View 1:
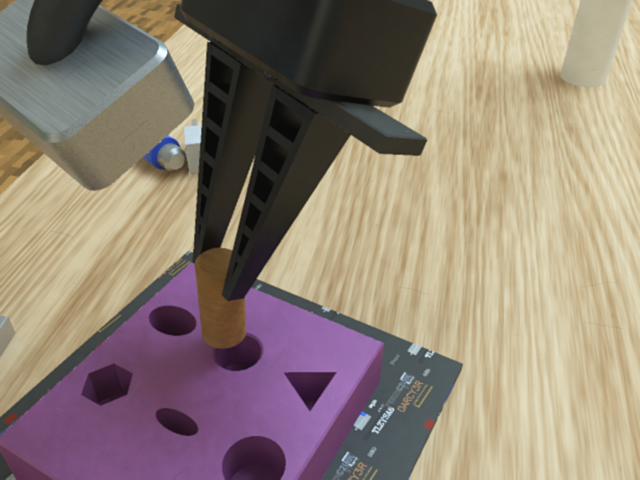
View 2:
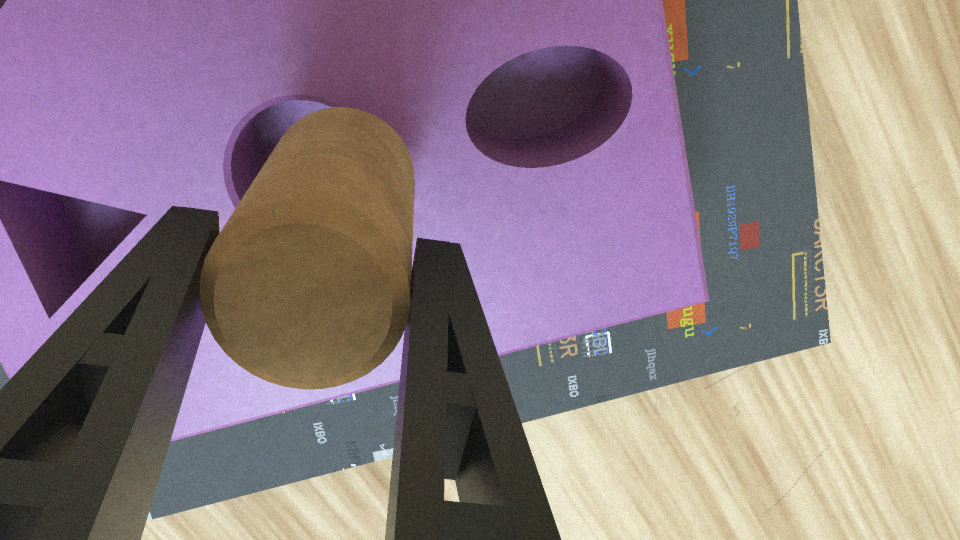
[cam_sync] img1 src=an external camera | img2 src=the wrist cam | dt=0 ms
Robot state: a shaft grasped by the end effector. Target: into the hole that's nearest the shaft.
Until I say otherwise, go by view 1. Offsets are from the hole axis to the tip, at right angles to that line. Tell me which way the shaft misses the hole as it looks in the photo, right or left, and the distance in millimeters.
Left, 5.1 millimeters
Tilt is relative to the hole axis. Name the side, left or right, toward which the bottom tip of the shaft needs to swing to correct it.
right
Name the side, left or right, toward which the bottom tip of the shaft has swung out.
left
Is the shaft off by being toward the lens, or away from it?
Away from the lens, 4.5 mm.
